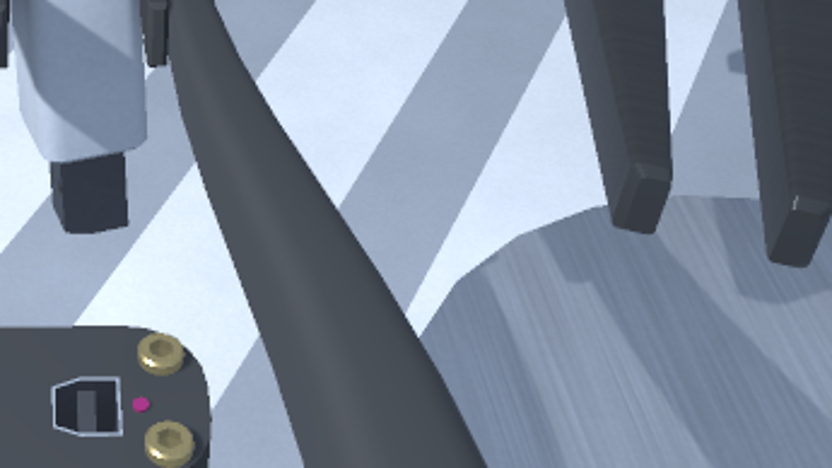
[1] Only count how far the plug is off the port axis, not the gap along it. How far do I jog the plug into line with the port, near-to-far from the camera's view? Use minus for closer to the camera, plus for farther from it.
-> -7 mm
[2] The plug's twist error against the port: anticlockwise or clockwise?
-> The twist error is anticlockwise.
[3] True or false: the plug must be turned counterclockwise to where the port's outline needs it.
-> False
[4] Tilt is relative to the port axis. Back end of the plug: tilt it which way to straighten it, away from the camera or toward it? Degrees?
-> Toward the camera, 8°
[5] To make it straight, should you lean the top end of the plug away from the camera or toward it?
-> toward
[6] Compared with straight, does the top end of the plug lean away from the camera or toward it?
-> away
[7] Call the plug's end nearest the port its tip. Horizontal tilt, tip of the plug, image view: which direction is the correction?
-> Left
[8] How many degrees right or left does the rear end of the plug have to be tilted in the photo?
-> 4° right.
